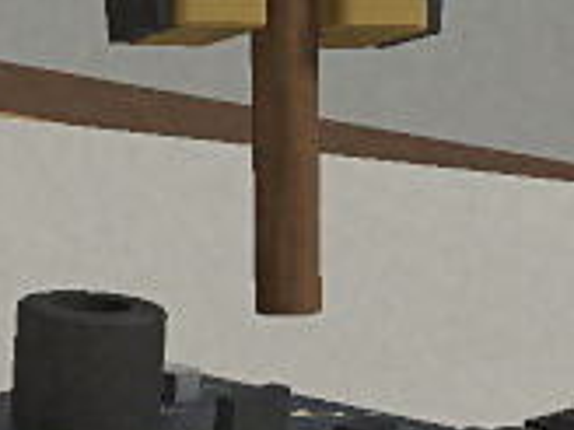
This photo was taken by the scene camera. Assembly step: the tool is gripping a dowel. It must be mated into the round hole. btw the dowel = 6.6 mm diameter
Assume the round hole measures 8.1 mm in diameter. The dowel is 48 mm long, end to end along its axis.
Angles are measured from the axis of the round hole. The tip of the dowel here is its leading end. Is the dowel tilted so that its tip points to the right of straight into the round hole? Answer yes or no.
yes
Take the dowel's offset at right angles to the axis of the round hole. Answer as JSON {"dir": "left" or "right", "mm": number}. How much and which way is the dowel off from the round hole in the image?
{"dir": "right", "mm": 19.5}
